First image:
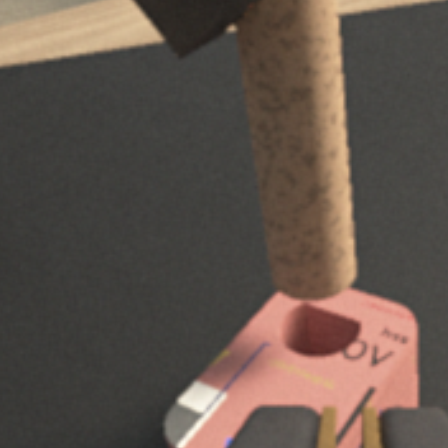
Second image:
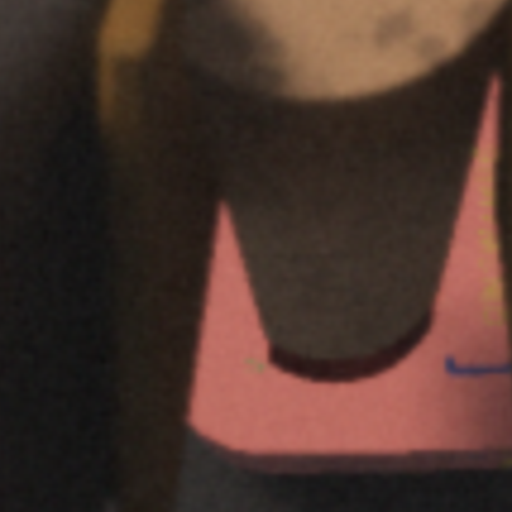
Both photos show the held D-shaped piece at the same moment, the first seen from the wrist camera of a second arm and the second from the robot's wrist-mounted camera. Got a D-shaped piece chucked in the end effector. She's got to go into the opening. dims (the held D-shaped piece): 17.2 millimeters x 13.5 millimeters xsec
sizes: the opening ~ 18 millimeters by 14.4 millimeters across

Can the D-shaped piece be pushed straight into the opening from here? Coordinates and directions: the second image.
Not yet. Turn the D-shaped piece 2° anticlockwise, as seen from its top. Then guide it straight in.
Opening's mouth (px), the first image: (320, 327)
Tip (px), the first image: (313, 273)
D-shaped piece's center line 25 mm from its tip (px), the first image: (302, 170)
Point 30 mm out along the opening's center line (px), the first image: (306, 215)
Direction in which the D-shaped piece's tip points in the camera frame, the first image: [0.05, 0.82, 0.57]
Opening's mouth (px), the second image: (333, 278)
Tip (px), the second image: (332, 249)
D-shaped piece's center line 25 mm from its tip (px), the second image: (329, 183)
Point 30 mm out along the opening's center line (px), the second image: (335, 210)
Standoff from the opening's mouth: 14.9 mm
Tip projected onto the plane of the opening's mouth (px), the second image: (331, 280)
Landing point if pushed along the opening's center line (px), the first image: (320, 326)

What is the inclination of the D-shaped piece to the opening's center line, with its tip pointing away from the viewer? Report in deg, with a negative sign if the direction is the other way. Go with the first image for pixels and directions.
-1
